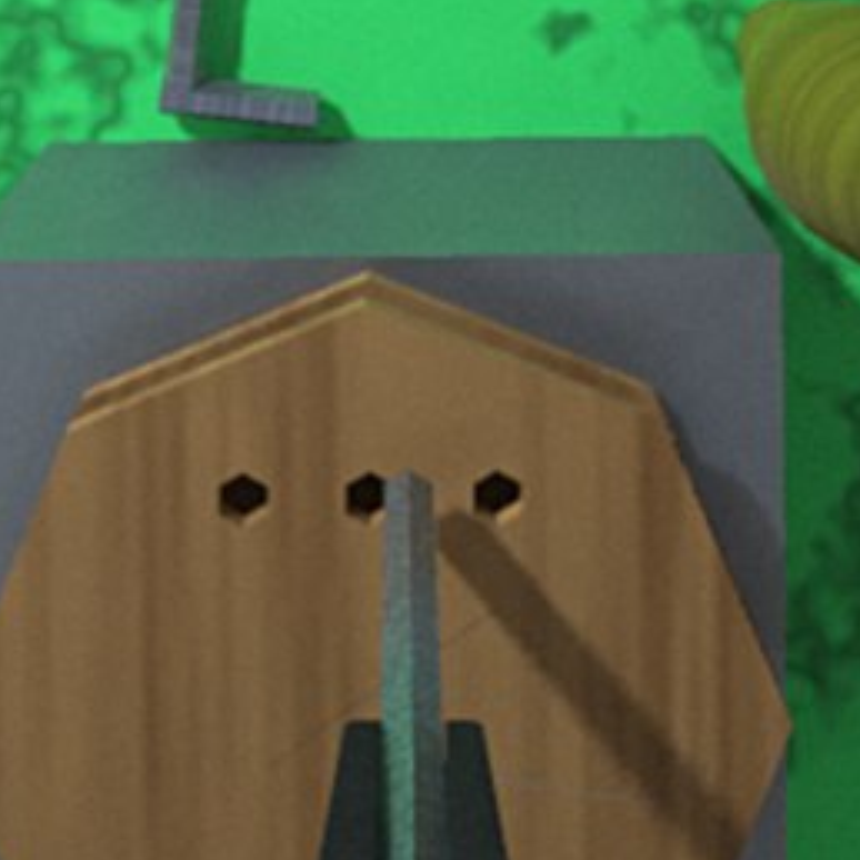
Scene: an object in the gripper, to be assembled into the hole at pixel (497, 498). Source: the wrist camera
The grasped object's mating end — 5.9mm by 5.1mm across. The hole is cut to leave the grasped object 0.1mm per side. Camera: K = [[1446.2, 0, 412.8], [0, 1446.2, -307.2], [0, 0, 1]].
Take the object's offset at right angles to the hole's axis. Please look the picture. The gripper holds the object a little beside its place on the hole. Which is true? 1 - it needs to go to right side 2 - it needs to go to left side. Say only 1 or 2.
1

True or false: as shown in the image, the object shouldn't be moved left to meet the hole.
True

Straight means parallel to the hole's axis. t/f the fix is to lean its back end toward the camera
true

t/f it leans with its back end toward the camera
false

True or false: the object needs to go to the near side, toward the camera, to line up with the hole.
False

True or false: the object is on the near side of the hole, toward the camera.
True

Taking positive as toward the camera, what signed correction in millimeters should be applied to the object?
-3.1 mm
